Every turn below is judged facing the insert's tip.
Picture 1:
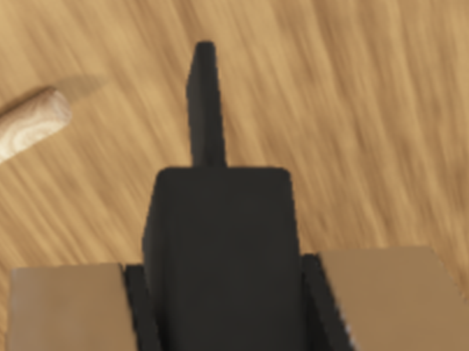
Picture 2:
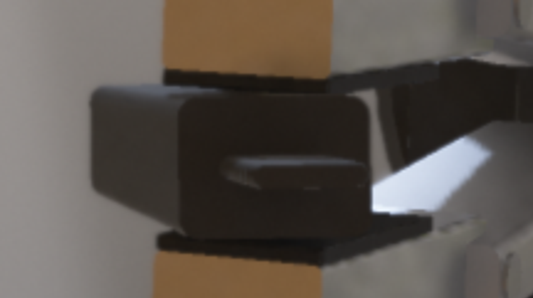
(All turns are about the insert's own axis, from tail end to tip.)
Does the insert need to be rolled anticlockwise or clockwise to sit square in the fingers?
clockwise
